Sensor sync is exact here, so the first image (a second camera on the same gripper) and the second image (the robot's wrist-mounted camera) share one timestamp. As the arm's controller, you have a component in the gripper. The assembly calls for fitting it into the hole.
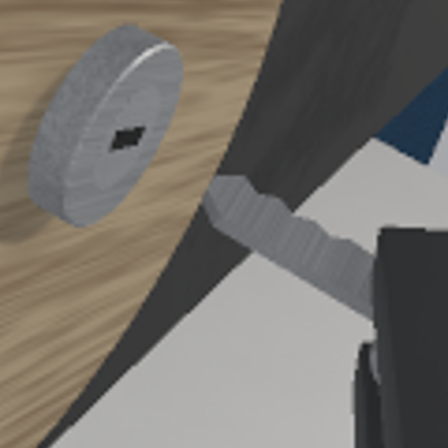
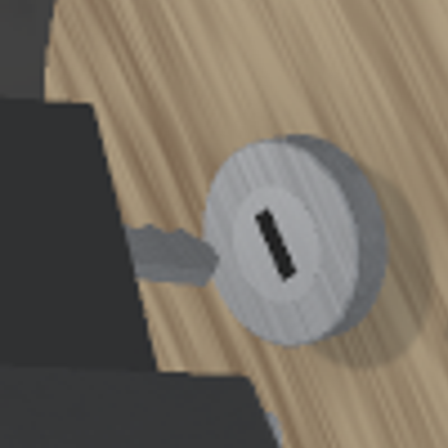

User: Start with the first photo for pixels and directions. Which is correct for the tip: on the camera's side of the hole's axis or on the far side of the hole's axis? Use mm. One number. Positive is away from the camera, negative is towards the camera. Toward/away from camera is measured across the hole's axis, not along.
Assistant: +0.3
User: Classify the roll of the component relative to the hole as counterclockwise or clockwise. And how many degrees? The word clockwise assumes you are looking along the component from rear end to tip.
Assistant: 27 degrees counterclockwise
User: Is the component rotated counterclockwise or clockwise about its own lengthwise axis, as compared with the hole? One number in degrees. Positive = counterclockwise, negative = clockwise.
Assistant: +27
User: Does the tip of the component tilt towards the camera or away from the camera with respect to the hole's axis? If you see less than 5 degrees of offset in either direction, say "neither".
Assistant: towards
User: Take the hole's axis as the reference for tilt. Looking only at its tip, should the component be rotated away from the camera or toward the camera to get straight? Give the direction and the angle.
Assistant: Away from the camera, 14°
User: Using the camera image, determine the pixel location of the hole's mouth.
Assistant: [127, 138]
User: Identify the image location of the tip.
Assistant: [207, 187]
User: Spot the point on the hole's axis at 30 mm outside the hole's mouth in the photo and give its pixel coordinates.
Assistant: [341, 257]
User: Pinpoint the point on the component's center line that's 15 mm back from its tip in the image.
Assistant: [315, 252]
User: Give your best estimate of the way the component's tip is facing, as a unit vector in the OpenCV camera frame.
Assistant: [-0.86, -0.51, -0.08]
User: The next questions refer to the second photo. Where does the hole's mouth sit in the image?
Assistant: [275, 244]
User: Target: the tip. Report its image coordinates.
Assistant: [210, 258]
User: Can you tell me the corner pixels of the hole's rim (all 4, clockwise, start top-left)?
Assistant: [254, 216], [268, 207], [297, 273], [282, 282]
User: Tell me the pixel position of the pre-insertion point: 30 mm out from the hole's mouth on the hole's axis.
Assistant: [90, 290]
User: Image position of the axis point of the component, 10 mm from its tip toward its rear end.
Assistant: [147, 250]
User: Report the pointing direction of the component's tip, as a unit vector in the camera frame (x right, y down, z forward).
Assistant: [0.85, 0.11, 0.52]
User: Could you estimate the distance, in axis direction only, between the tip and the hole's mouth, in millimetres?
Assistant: 11.8
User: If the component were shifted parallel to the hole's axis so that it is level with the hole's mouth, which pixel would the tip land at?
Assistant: [278, 241]
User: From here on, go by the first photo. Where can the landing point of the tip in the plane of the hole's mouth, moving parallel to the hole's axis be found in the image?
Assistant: [126, 142]
